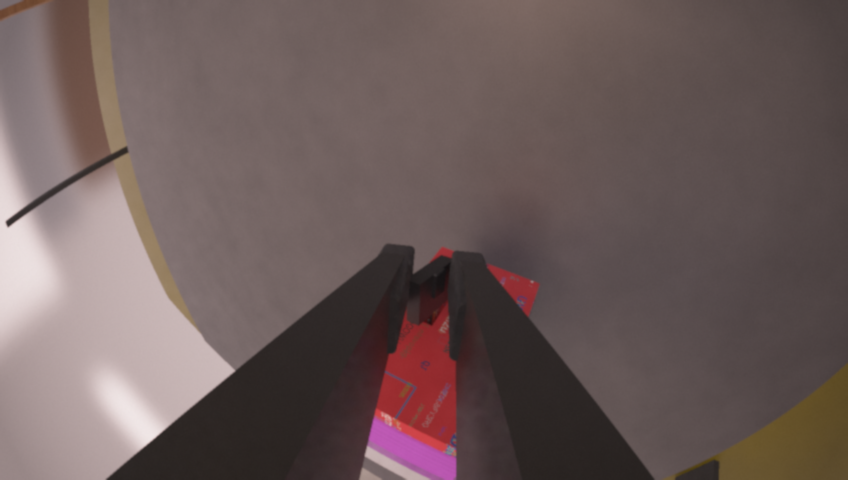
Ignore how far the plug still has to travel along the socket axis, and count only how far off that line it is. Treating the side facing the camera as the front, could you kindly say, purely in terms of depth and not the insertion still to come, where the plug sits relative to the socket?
In front of it
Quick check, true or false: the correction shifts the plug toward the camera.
False
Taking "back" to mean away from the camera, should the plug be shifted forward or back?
back
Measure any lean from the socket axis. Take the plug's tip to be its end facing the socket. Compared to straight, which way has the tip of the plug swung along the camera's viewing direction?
Toward the camera
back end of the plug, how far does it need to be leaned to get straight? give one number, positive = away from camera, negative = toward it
-13°
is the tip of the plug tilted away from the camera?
no
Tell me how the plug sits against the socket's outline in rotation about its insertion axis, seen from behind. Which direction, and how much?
Clockwise, 6 degrees
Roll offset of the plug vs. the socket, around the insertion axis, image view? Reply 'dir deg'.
cw 6
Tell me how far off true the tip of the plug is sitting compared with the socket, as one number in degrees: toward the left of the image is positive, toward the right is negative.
-3°
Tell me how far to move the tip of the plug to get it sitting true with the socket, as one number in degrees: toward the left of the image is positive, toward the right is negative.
3°
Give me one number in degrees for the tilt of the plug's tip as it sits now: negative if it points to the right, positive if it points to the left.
-3°
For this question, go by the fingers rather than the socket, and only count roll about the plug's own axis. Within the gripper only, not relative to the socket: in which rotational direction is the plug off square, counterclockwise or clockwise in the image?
Clockwise
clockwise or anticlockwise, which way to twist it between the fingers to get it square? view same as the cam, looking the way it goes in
anticlockwise
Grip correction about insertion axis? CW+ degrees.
-29°
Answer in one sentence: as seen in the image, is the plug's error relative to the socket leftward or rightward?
Its error is leftward.
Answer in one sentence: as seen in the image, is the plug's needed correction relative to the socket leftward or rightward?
Its needed correction is rightward.
